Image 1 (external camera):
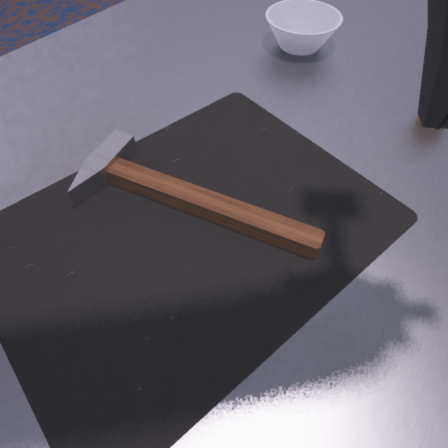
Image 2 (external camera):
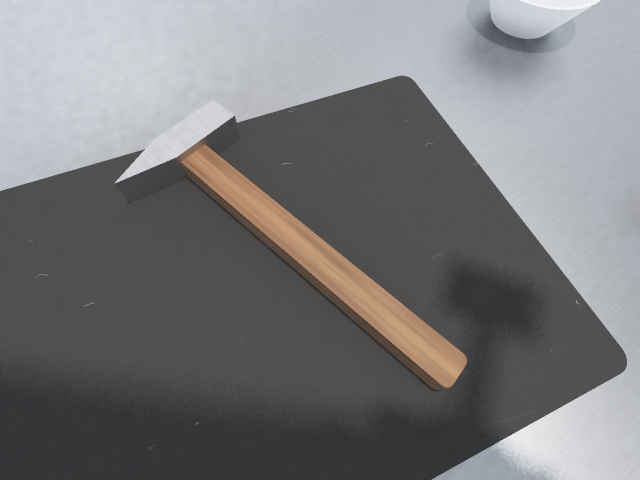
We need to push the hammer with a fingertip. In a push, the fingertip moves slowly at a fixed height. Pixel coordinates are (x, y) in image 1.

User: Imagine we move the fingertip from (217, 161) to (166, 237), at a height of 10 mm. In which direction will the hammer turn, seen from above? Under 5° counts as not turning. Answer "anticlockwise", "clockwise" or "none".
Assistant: clockwise
